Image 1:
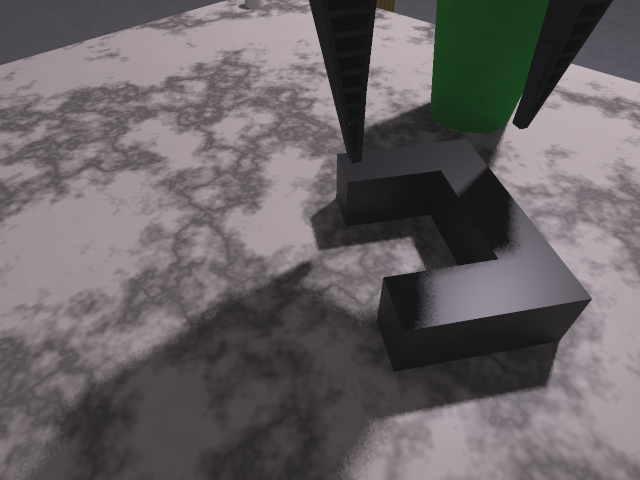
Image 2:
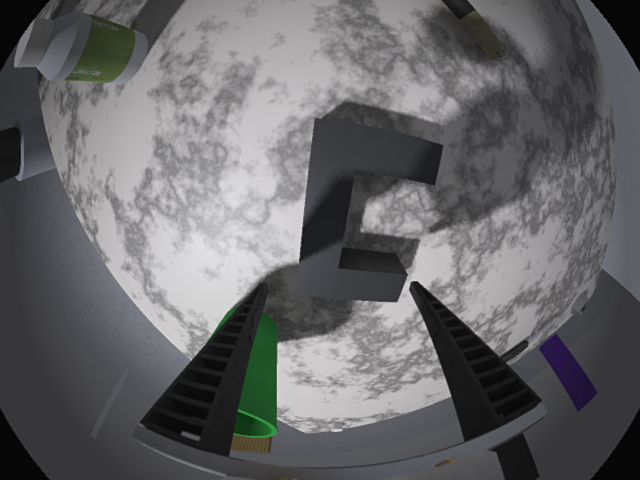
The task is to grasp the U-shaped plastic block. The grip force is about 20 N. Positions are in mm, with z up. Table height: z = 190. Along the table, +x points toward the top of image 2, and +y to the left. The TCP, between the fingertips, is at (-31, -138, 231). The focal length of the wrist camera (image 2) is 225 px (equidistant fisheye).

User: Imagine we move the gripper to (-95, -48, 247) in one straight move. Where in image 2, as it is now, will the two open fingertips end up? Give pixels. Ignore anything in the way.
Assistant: (167, 356) and (259, 373)

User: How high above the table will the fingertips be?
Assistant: 57 mm

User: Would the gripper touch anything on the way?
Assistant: Yes.

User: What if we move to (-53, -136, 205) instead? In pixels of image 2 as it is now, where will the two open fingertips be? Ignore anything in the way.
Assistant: (277, 289) and (388, 288)

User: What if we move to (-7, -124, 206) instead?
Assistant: (249, 228) and (380, 227)

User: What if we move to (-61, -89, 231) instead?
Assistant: (204, 318) and (320, 326)

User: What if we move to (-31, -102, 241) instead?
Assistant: (201, 294) and (347, 300)

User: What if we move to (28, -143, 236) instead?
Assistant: (262, 175) and (442, 180)

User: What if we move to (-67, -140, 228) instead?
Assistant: (279, 328) and (398, 326)

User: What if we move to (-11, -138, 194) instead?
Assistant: (277, 226) and (396, 226)
